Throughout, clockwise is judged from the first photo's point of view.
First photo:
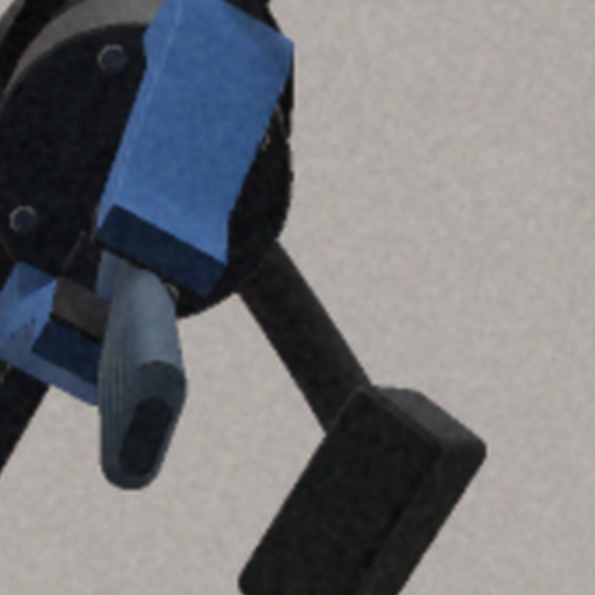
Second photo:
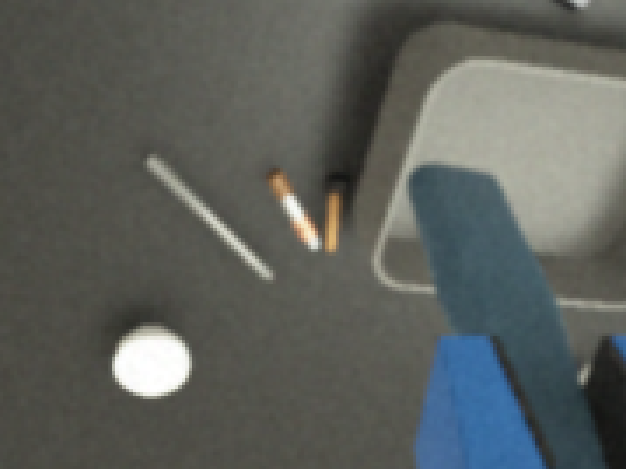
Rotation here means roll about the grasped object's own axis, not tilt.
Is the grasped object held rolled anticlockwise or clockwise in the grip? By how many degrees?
Anticlockwise, 10°
